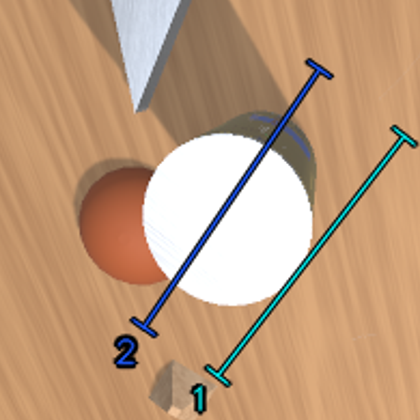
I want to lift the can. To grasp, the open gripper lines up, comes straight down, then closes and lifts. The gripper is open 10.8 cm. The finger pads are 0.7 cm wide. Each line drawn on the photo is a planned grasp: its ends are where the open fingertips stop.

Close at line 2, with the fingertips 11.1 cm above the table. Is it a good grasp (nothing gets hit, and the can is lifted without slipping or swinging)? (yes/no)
yes
